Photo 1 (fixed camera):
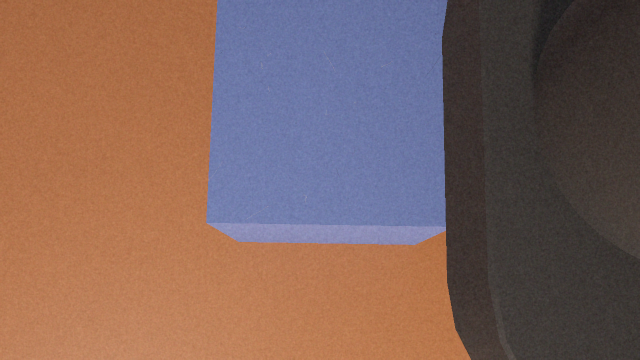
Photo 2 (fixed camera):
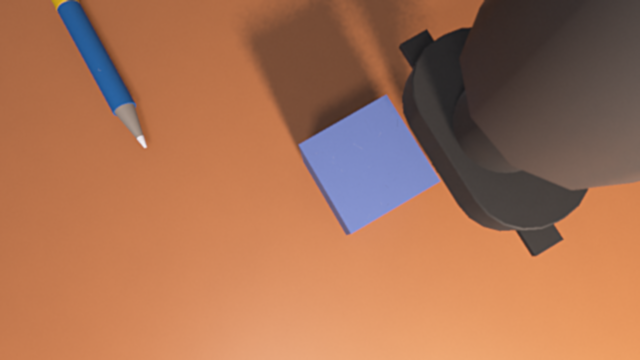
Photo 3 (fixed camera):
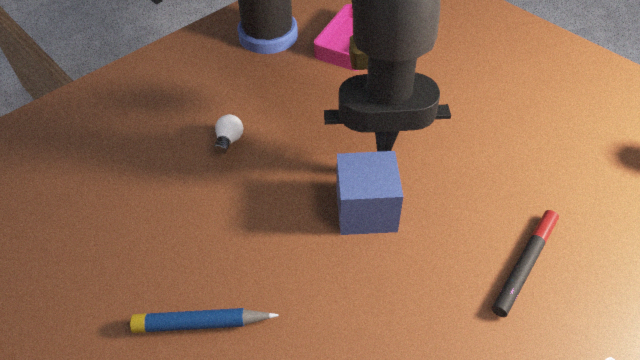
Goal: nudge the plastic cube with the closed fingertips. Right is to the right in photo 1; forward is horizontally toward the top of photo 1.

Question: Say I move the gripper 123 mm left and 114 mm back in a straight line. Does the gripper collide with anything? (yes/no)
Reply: yes
